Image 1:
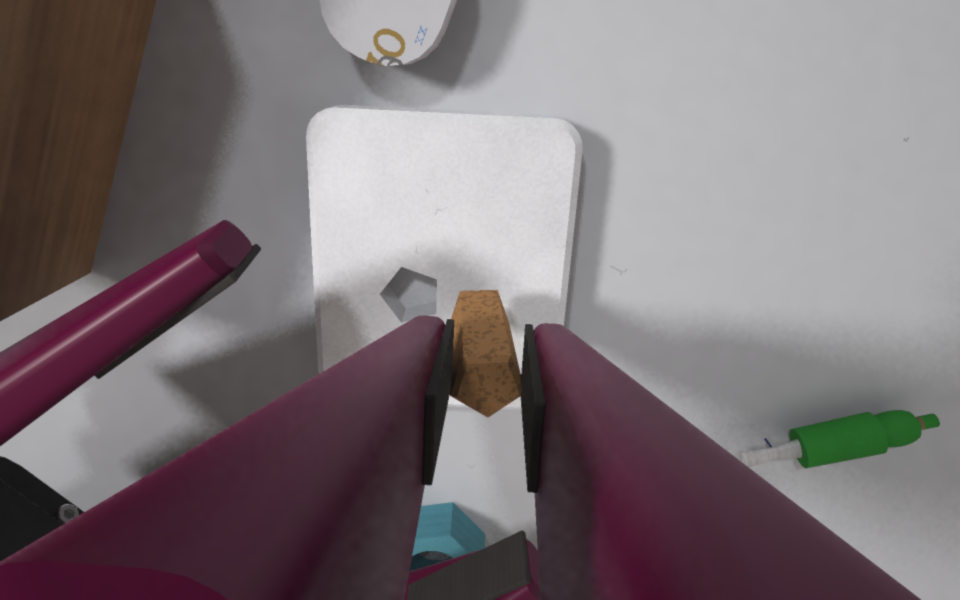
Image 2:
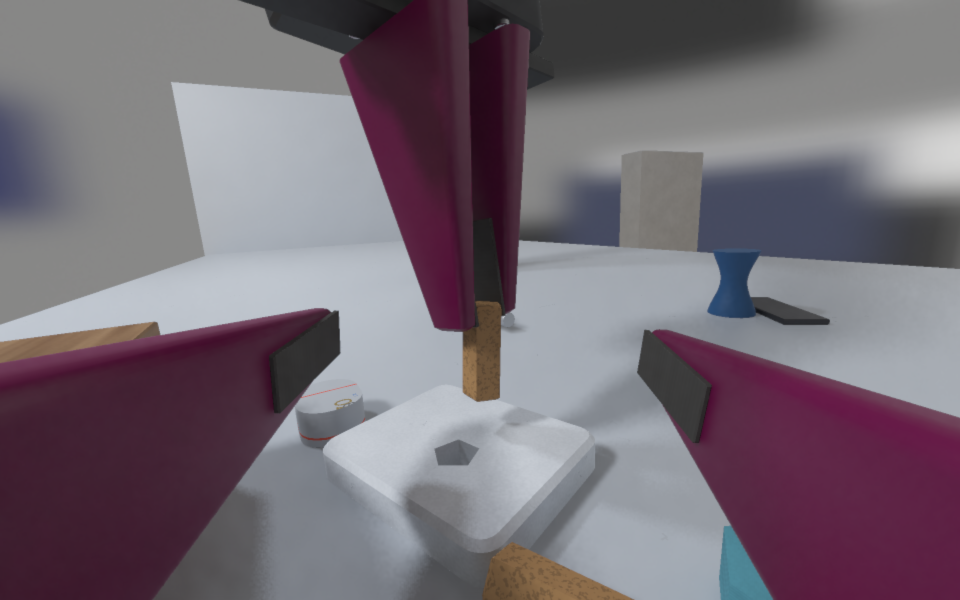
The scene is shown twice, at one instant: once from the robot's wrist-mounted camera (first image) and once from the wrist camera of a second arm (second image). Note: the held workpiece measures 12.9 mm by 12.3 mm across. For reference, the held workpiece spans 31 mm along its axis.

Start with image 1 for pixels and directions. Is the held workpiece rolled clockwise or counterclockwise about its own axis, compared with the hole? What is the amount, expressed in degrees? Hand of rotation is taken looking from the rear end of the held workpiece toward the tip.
counterclockwise, 21°
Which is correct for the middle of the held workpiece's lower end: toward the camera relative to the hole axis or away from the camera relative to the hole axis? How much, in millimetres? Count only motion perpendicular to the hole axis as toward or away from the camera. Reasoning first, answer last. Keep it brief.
Image 1: tip at (478, 312), hole at (411, 295)
Image 2: tip at (482, 395), hole at (455, 452)
Let g be the gap along the axis, d the offset away from image 1's camera, and s the offset to the right in image 1
s ≈ 15.7 mm
In image 1 it looks -1.0 mm out along the axis: 0.38 g + 0.91 d - 0.13 s = -1.0
In image 2 it looks 17.0 mm out along the axis: 0.84 g - 0.44 d + 0.33 s = 17.0
Solving: g = 12.0 mm, d = -3.9 mm
So: toward, 3.9 mm
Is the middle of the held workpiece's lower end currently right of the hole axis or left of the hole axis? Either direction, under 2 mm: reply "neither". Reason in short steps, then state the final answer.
Tip at (478, 312), hole at (411, 295)
Gap along the axis ≈ 12.1 mm
Pushed straight in, it lands at (479, 292)
Its miss has a component of 66.7 px right
Scale that way ≈ 4.25 px/mm
Offset = 66.7 / 4.25 = 15.7 mm
So: right
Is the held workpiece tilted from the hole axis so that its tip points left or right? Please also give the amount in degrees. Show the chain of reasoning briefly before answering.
Tip at (478, 312)
30 mm back along its center line: (487, 384)
If it were straight, that would be at (476, 380)
The difference has a component of 11.4 px right
At about 5.86 px/mm, that's 11.4 / 5.86 = 1.9 mm
Its rear end leans asin(1.9 / 30) = 4° that way, so its tip points left
So: left, 4°
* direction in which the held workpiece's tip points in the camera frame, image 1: [-0.04, -0.38, 0.93]
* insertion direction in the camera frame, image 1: [0.02, -0.36, 0.93]
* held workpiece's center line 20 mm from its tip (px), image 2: (483, 337)
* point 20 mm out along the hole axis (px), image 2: (451, 392)
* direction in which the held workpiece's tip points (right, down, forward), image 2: [-0.01, 0.98, 0.17]
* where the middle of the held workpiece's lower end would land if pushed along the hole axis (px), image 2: (484, 428)
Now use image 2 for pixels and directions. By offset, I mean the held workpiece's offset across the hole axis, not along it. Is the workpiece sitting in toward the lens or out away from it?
out
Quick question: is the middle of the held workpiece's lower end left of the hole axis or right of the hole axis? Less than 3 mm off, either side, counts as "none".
right
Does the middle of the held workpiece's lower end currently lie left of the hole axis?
no
